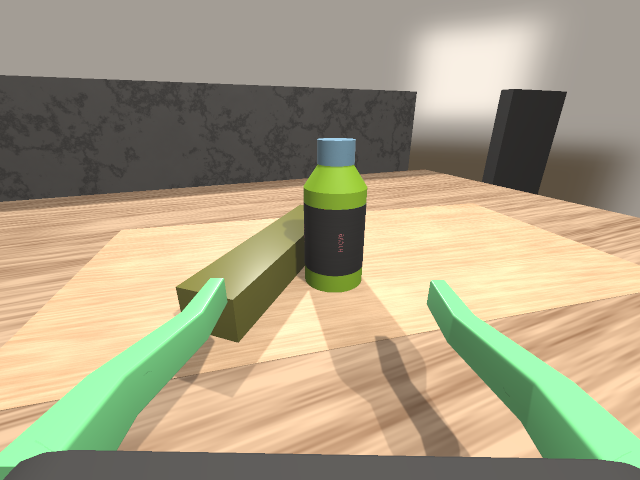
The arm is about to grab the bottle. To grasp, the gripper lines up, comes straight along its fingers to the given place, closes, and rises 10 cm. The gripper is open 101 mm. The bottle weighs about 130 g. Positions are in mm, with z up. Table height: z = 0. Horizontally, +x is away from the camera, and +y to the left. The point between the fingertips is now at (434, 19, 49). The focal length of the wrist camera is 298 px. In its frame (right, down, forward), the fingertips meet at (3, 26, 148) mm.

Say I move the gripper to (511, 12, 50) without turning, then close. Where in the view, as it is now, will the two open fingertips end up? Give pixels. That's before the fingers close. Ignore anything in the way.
(265, 233) and (403, 234)

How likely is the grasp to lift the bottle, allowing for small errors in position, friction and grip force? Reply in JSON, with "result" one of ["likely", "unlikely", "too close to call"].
{"result": "unlikely"}
